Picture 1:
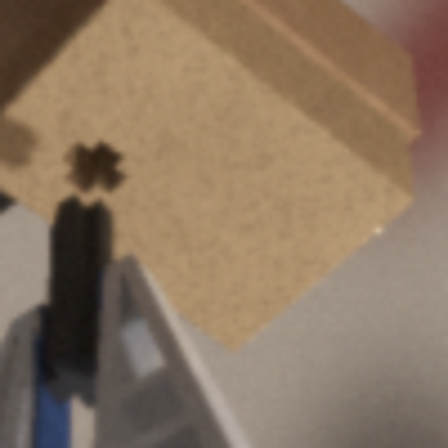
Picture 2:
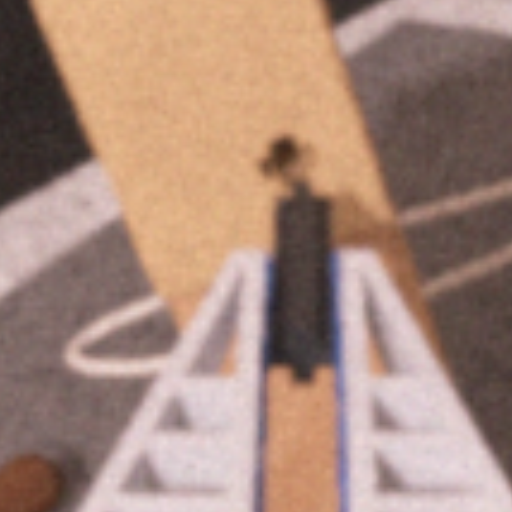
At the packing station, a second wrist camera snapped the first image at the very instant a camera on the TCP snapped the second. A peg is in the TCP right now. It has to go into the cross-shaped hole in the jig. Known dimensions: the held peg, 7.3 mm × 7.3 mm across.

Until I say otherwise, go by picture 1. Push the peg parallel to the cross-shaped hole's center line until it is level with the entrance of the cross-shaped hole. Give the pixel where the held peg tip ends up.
(91,167)
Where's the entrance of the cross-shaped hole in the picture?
(93,168)
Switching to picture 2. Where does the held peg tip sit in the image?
(302,204)
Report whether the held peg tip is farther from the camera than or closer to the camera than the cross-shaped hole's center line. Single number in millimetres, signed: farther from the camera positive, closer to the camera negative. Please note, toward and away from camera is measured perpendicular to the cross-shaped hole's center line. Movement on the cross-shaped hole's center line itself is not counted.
0.3
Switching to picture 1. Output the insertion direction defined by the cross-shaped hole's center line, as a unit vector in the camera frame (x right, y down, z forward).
[0.10, -0.58, 0.81]
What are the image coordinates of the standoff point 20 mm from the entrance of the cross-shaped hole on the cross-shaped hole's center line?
(77,261)
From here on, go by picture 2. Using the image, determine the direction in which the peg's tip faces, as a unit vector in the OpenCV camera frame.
[0.00, -0.48, 0.88]
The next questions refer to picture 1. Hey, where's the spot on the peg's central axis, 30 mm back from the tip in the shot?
(80,356)
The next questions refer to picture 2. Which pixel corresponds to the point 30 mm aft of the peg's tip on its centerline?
(302,335)
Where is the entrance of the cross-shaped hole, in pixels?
(289,163)
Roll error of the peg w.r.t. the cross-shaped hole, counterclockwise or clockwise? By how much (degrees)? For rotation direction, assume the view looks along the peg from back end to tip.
Clockwise, 17.8°
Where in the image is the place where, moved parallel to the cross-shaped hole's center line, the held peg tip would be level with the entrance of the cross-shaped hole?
(290,165)
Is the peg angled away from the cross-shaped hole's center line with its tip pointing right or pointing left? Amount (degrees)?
Right, 8.7°
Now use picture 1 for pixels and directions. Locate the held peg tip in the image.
(81,220)
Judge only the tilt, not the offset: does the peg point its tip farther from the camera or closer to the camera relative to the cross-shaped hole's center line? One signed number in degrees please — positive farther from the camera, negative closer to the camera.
7.5
